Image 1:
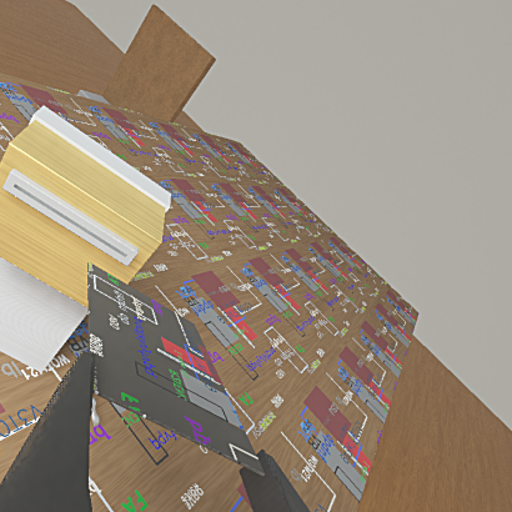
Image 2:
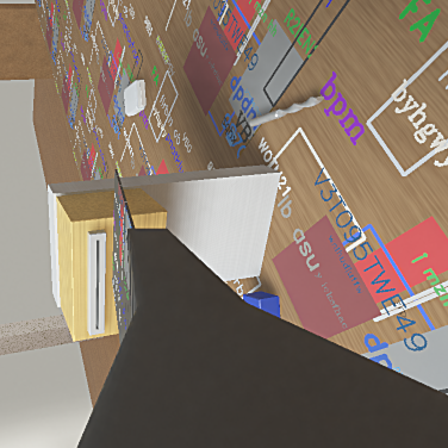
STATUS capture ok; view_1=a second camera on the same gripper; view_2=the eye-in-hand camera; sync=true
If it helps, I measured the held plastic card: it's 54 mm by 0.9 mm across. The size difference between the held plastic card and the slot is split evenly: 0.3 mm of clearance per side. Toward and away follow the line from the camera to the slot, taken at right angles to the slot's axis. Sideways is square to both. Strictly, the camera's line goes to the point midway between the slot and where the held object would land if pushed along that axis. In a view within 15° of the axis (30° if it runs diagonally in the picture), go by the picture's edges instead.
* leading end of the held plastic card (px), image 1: (143, 294)
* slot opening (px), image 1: (72, 221)
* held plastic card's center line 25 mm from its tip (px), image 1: (150, 322)
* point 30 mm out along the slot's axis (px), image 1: (55, 257)
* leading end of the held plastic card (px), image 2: (114, 228)
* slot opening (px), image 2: (97, 287)
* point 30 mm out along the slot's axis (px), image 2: (116, 321)
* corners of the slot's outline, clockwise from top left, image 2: (96, 241), (99, 241), (98, 328), (95, 328)
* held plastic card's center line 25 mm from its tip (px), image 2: (118, 251)
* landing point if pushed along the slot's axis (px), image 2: (104, 215)
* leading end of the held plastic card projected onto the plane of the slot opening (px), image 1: (145, 275)
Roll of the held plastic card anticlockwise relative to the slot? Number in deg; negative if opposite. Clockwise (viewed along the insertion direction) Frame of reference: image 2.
0
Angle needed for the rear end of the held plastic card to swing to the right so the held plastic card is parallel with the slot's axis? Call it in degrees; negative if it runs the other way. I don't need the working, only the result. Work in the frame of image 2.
11
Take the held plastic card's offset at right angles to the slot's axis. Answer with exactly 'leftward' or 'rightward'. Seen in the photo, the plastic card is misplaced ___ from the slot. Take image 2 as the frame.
rightward
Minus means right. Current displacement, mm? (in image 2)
-22.0 mm
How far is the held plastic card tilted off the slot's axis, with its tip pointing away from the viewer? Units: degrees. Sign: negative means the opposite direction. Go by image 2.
10
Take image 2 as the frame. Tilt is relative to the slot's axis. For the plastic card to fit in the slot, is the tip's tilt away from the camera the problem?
Yes
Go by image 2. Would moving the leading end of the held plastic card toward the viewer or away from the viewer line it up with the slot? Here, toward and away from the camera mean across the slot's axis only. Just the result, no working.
away
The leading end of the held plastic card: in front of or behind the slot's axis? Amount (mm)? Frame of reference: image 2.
in front, 33.3 mm
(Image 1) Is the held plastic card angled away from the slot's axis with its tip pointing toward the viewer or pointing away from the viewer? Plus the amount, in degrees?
away, 13°
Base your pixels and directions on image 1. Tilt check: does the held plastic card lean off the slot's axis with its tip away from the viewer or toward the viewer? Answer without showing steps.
away
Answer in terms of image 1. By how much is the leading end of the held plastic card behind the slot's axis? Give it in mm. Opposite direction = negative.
14.8
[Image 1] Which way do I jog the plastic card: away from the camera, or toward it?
toward
